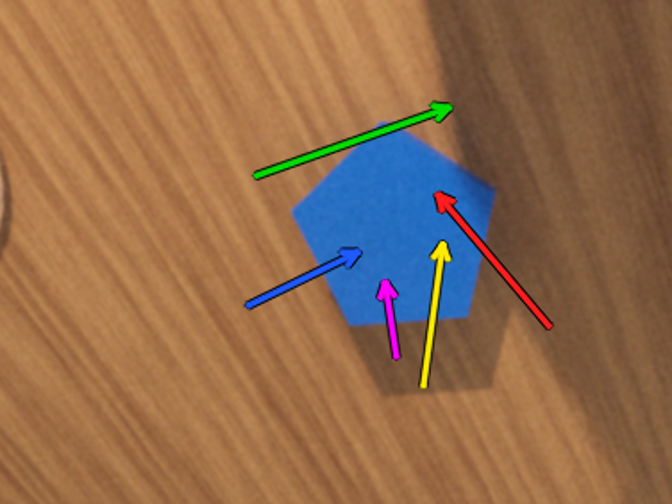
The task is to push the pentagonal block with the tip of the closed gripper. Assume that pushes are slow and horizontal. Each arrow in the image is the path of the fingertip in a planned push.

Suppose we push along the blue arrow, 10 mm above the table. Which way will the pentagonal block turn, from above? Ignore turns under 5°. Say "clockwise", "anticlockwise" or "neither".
neither
